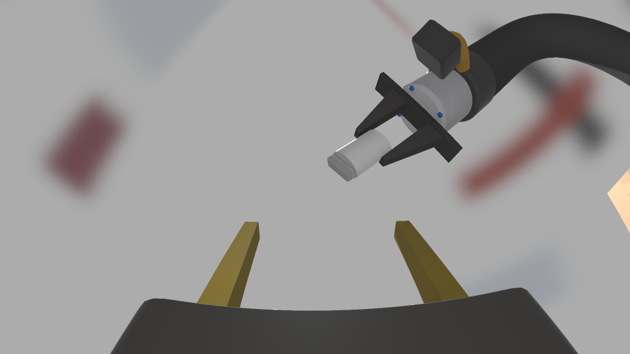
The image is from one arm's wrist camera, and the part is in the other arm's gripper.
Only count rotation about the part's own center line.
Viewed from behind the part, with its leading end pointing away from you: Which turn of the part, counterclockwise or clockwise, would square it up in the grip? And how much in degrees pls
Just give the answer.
20° counterclockwise
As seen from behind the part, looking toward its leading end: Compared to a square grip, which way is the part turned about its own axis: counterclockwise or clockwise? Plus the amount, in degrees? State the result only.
20° clockwise
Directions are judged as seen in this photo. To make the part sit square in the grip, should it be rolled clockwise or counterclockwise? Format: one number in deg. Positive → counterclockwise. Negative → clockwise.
-20
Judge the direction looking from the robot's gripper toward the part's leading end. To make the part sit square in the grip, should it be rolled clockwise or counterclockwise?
Counterclockwise
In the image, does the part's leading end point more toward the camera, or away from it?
Toward
